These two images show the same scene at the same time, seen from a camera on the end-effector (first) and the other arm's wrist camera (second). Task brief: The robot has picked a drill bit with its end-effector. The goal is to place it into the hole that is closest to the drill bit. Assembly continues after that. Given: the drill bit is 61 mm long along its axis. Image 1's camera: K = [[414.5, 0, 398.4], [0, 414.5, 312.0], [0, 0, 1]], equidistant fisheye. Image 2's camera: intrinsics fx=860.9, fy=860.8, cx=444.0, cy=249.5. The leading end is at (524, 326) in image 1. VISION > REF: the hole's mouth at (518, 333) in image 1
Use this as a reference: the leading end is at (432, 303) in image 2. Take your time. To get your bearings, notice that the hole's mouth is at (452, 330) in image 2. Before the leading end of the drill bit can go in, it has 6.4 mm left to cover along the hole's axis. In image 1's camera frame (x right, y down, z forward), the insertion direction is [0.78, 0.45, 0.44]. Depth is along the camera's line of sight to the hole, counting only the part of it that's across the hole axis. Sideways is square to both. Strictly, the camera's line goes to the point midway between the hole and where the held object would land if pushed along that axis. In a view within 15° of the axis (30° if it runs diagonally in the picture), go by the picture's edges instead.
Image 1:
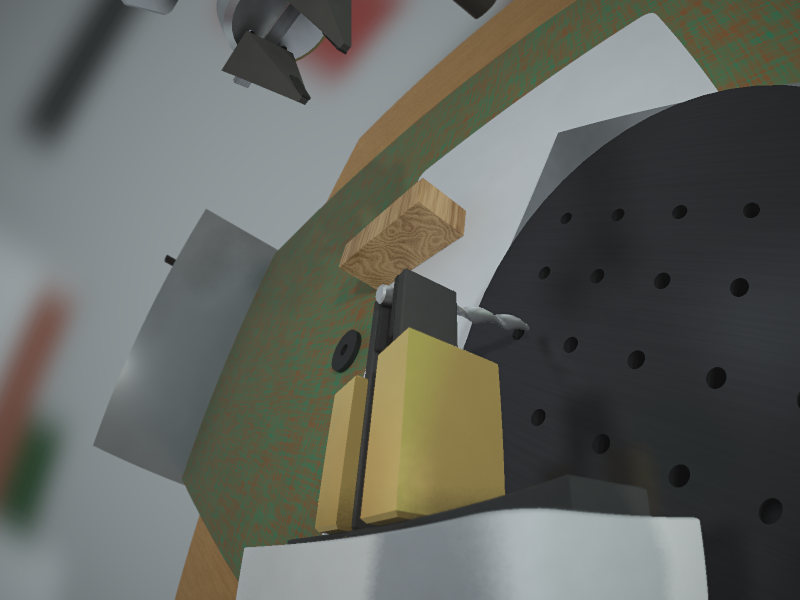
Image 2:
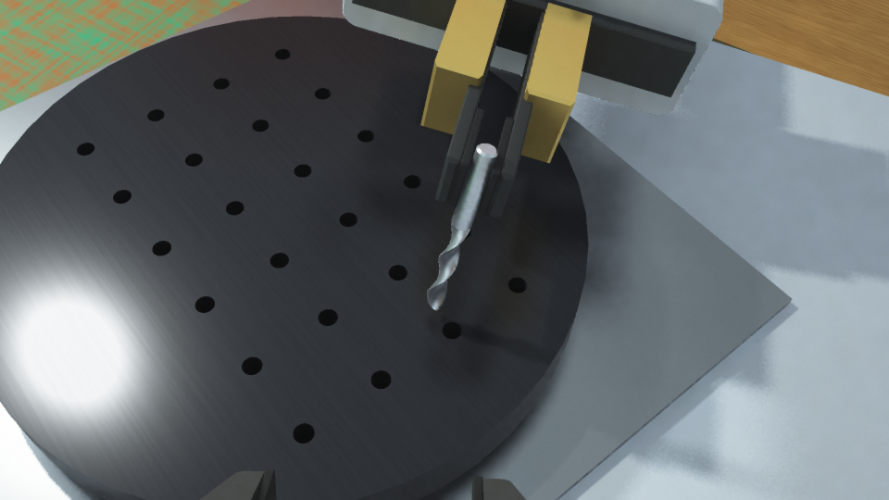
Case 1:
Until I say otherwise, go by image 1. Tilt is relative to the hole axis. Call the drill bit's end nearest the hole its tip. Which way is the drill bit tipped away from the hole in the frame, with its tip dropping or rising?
rising
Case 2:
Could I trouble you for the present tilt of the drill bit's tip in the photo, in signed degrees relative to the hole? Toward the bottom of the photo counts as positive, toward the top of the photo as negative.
-15.6°
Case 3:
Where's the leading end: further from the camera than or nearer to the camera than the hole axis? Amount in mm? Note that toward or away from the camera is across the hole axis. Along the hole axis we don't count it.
8 mm nearer
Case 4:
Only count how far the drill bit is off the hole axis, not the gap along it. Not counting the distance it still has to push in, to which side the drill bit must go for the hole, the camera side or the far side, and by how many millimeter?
To the far side, 8 mm.
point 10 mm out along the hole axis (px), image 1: (502, 322)
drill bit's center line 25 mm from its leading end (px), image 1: (473, 314)
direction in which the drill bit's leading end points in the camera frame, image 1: [0.87, 0.18, 0.47]
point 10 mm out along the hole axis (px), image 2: (453, 313)
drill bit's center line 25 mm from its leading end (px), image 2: (453, 246)
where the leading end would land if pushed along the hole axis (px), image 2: (432, 314)
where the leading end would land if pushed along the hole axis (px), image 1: (534, 333)
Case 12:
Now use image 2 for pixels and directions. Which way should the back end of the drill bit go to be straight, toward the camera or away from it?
Toward the camera, by 11.9°.
